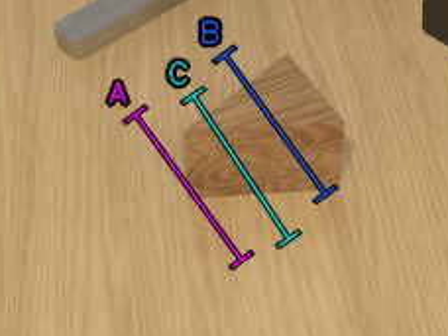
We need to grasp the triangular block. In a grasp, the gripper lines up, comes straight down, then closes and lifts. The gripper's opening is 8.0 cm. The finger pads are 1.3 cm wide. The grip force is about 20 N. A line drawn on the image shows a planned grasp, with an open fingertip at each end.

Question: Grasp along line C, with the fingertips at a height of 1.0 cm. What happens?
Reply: It's held firmly, and lifts cleanly.
